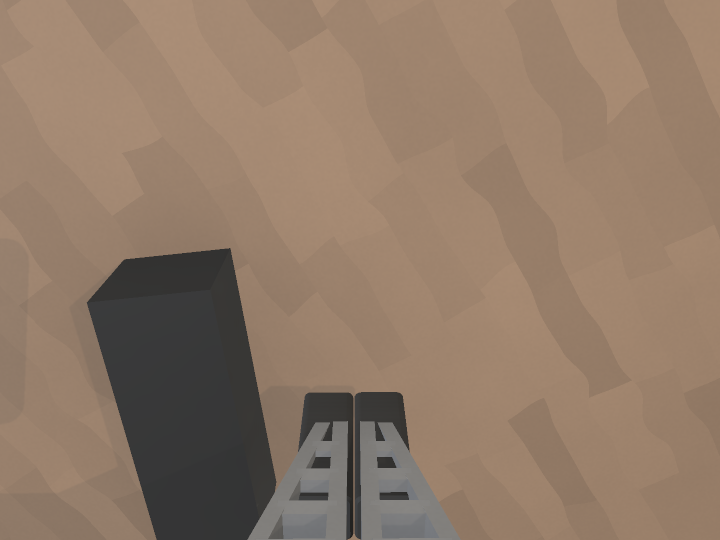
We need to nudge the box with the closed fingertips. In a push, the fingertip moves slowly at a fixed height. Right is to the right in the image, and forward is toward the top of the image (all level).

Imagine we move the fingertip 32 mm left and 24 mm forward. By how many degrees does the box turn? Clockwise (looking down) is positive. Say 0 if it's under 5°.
-24

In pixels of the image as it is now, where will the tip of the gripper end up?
(186, 305)

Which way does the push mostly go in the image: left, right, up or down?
left

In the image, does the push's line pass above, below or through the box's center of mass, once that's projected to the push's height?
Above it

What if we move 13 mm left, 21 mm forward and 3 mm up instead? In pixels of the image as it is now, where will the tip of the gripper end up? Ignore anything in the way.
(284, 323)
